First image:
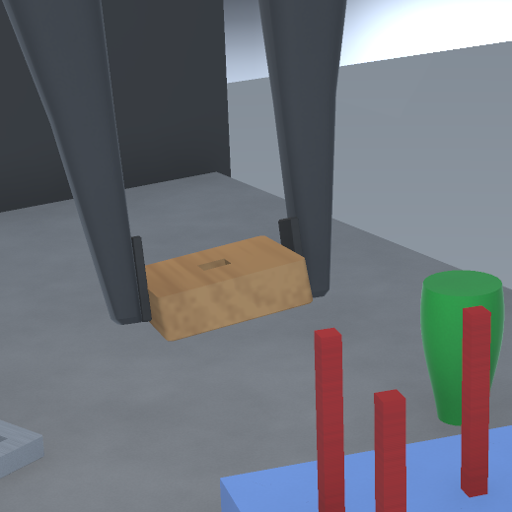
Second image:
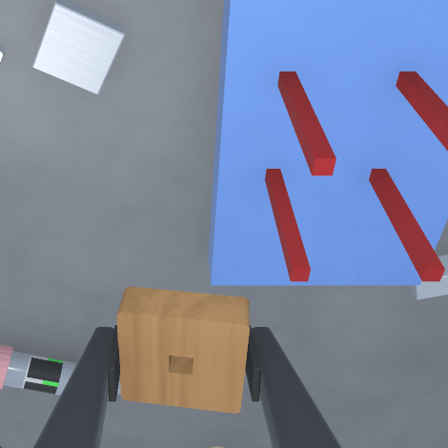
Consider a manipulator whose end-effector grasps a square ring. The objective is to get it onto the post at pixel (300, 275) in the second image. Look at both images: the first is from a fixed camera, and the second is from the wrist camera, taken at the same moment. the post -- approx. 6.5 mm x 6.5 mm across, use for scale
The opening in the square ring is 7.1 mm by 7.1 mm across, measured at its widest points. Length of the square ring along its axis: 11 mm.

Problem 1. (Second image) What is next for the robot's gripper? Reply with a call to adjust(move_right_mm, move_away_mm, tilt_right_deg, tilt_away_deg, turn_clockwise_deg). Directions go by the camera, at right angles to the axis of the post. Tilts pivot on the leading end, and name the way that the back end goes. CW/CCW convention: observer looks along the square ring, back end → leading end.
adjust(41.4, 12.9, 6, 9, 0)
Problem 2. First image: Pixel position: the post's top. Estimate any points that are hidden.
[389, 395]
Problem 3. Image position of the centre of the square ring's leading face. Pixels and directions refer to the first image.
[223, 306]
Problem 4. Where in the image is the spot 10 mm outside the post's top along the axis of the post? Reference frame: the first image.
[389, 360]
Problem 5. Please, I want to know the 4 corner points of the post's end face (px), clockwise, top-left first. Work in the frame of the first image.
[374, 392], [396, 389], [406, 398], [383, 402]
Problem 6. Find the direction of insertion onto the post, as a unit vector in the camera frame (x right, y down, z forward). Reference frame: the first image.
[0.02, 0.95, 0.31]
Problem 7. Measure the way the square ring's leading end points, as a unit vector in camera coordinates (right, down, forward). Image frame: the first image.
[0.18, 0.96, 0.23]
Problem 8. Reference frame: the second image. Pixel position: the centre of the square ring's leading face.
[184, 336]
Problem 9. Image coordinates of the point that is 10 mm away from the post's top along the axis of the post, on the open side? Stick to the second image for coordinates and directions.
[306, 297]
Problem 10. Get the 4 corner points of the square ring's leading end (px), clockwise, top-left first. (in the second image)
[124, 285], [249, 297], [240, 383], [128, 371]
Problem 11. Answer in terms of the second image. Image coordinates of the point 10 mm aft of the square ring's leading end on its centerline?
[181, 362]
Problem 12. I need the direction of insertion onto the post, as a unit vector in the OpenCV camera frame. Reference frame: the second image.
[0.00, -0.58, 0.81]
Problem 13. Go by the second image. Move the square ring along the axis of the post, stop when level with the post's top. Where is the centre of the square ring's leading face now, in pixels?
[182, 266]
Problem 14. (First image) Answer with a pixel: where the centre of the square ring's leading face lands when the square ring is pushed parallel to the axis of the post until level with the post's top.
[228, 414]
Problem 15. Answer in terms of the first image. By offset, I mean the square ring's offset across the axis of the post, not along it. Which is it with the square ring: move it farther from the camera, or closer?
Move it farther from the camera, 9 mm.
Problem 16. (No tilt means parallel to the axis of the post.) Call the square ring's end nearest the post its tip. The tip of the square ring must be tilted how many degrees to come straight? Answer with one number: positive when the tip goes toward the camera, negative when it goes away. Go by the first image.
-5°
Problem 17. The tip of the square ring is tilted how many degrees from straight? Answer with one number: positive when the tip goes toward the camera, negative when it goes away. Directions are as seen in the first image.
+5°
